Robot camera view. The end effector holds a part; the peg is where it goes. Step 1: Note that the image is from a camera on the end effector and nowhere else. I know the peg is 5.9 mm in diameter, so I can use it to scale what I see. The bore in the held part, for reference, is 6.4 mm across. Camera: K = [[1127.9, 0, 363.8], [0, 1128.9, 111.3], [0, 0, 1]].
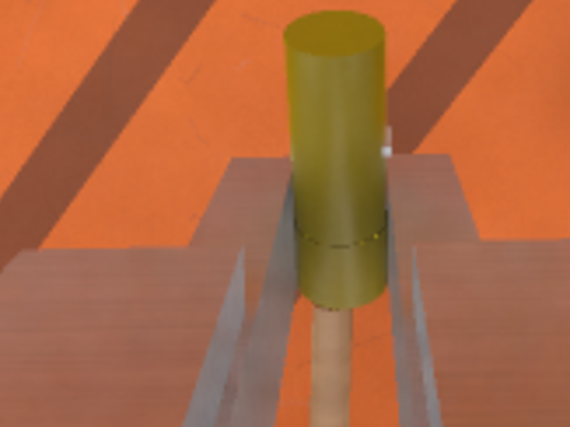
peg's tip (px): (333, 302)
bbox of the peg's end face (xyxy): [312, 293, 353, 310]
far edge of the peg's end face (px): (333, 293)
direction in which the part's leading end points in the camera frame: [0.02, 0.85, 0.52]
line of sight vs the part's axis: 50°
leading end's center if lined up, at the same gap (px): (334, 264)
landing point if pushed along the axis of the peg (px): (341, 319)
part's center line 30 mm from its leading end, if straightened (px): (349, 68)
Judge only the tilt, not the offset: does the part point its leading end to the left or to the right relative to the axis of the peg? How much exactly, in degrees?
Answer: right, 3°
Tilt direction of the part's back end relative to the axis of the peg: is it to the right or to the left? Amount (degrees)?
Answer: left, 3°
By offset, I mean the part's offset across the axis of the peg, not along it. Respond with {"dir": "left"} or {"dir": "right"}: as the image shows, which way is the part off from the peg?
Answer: {"dir": "right"}
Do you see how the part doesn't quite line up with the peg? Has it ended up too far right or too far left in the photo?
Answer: It's ended up too far right.
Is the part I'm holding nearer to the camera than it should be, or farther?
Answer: It's nearer than it should be.
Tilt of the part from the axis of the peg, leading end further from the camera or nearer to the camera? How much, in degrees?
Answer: further, 16°
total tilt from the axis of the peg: 17°
